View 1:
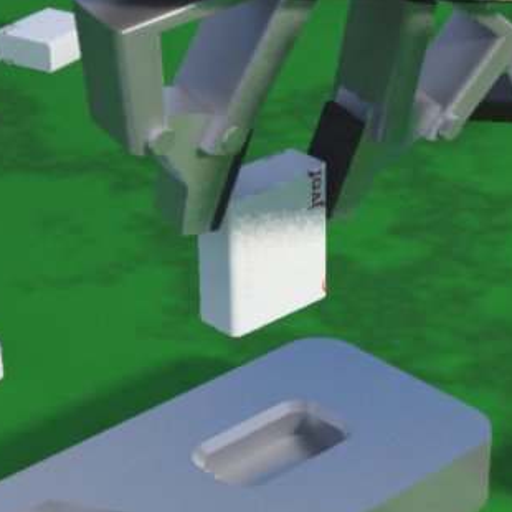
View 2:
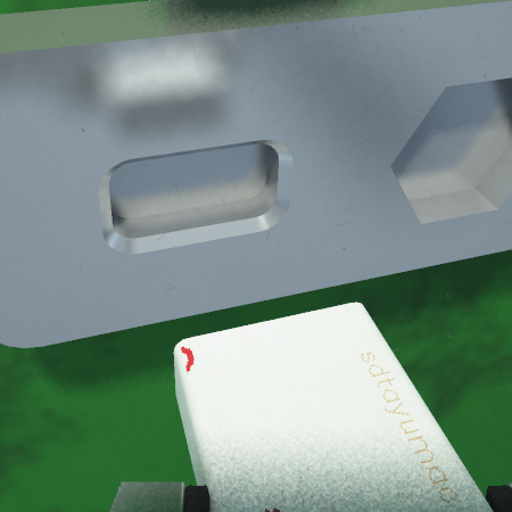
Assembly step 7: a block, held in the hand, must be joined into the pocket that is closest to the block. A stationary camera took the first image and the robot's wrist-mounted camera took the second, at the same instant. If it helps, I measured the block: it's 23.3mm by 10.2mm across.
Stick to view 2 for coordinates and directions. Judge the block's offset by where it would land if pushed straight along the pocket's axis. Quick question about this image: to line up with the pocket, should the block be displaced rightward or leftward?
It should be displaced leftward.
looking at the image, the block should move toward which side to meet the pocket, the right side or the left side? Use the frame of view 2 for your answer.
the left side
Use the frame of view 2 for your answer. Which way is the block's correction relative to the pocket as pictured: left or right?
Left
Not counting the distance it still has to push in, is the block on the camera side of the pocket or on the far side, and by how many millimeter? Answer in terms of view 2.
On the far side, 1 mm.
